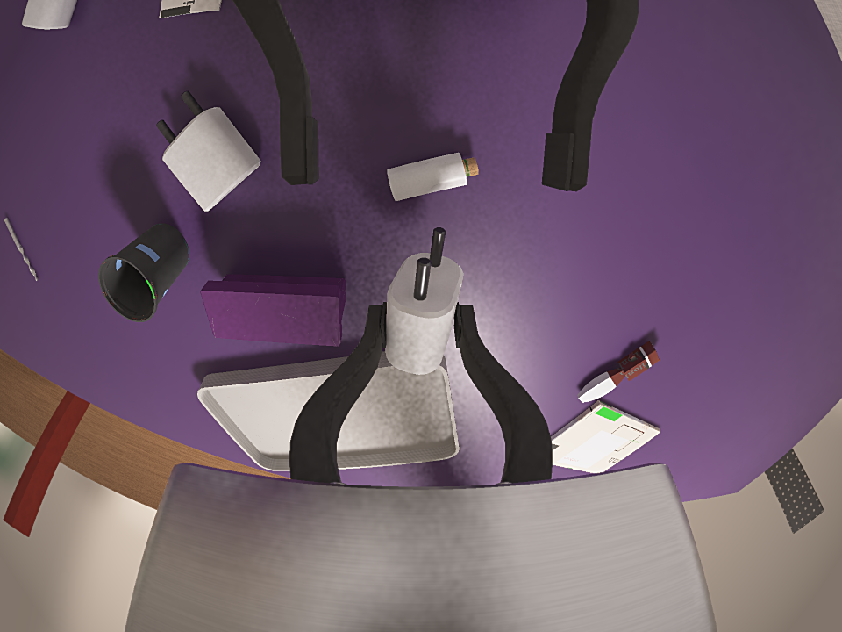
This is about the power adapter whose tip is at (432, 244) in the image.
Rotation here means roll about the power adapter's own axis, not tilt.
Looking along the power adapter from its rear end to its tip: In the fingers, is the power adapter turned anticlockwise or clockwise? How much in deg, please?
17 deg anticlockwise

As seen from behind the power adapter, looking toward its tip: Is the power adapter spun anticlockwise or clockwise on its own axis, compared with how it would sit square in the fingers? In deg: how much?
17 deg anticlockwise

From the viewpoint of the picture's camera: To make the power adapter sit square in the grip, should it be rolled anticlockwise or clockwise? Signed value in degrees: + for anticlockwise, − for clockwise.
17
